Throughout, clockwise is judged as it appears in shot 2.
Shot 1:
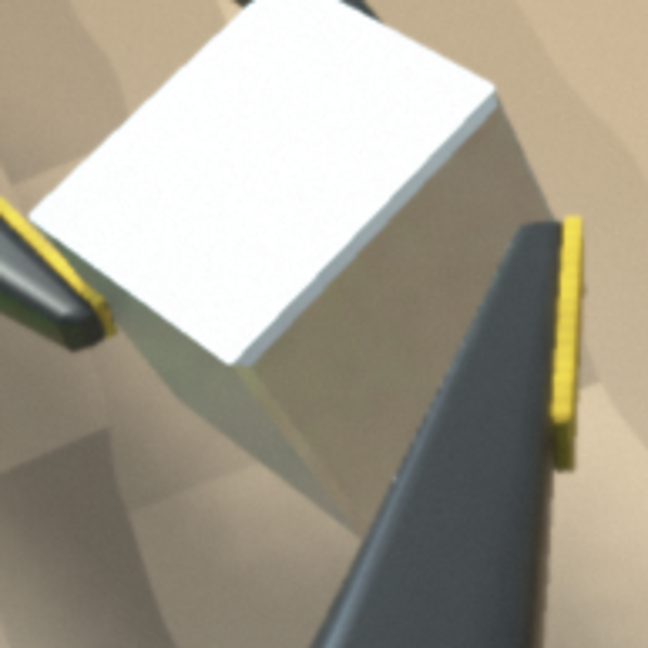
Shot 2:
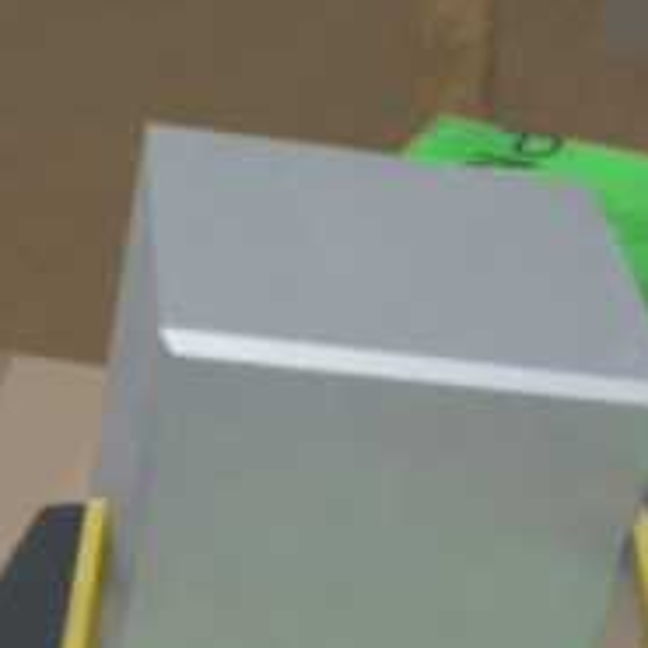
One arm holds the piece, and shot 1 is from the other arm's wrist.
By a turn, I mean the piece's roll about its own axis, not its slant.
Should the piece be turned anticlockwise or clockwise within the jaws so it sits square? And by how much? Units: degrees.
12° anticlockwise
